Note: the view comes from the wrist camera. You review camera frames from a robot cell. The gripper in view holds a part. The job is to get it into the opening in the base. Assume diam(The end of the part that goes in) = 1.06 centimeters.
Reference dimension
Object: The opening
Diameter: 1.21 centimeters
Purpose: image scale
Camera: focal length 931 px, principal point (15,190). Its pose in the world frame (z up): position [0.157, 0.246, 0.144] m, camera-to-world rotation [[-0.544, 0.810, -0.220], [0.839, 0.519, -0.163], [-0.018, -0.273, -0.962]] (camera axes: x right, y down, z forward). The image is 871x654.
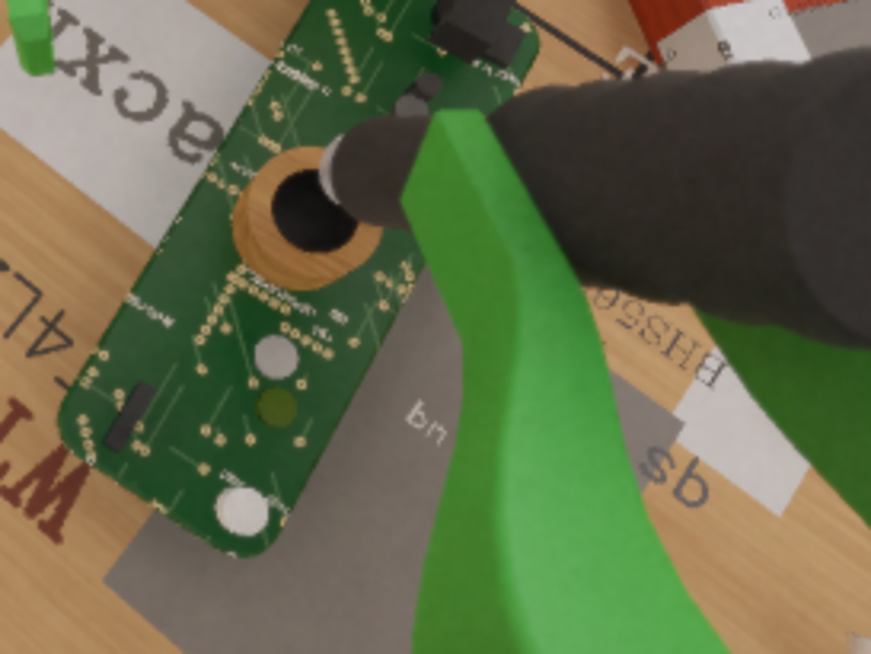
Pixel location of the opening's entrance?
(315,210)
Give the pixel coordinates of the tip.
(357,170)
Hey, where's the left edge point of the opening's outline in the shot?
(271,211)
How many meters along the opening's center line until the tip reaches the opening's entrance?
0.005 m
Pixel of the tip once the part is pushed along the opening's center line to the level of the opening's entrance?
(345,180)
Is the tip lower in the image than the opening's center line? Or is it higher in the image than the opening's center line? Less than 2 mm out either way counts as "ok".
Higher
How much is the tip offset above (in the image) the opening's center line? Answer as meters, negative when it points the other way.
0.004
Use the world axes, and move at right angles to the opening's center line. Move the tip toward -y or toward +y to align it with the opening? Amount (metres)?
-y, 0.002 m
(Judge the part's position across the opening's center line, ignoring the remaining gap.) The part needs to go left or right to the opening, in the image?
Left
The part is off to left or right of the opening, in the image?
Right
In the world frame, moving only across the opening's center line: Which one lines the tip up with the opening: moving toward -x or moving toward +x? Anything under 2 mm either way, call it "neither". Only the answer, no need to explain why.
+x
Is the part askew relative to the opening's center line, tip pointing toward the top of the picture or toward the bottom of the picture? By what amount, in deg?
Up, 18.3 degrees
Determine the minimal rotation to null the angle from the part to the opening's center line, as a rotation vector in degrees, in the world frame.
[11, -15, 0]
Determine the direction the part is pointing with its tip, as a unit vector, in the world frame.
[-0.25, -0.18, -0.95]
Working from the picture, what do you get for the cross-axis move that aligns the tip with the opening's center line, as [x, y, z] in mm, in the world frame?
[6.1, -1.5, 0.0]
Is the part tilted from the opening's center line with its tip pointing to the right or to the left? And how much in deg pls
Left, 1.0 degrees
